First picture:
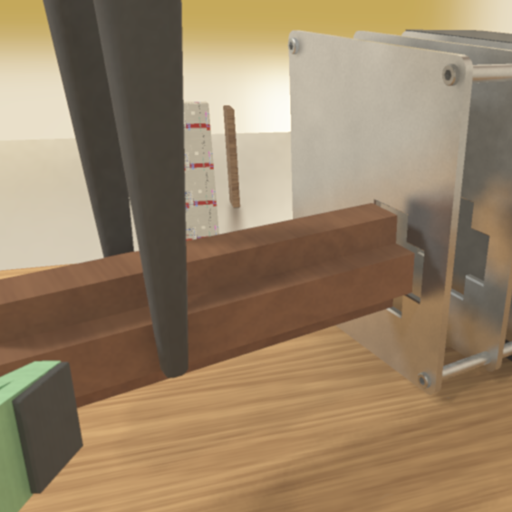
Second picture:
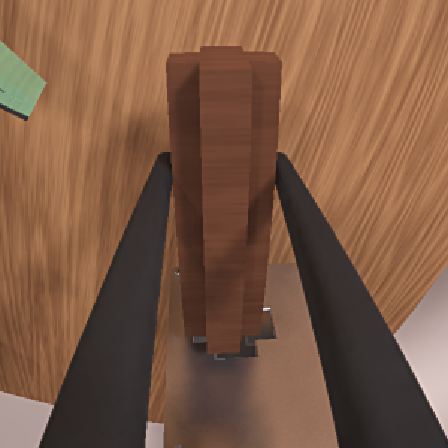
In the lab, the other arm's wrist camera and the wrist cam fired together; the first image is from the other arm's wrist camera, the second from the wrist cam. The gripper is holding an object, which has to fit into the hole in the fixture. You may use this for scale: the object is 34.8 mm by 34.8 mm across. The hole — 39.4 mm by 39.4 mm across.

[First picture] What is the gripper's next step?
Move the object 1.7 mm toward the bottom of the picture and 7.7 mm further from the camera. Then guide it straight in.
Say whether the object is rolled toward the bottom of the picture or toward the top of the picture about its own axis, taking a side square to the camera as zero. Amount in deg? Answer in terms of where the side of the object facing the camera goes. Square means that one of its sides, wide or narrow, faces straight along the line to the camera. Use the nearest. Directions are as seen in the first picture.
Down, 29°
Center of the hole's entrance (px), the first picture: (387,259)
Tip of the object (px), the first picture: (382,255)
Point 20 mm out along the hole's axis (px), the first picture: (342,269)
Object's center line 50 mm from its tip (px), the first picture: (254,289)
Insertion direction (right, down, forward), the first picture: [0.81, -0.24, 0.53]
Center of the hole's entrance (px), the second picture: (233,324)
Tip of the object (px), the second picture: (222,324)
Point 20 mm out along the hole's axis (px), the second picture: (235,298)
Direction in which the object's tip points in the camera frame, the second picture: [0.01, 0.89, 0.46]
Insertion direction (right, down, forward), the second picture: [-0.01, 0.88, 0.48]
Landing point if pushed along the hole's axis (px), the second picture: (221,333)
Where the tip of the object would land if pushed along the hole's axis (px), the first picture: (398,252)
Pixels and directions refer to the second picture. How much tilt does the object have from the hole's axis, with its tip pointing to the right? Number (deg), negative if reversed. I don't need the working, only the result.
1
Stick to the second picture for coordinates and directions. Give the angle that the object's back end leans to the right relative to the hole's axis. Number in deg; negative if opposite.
-1
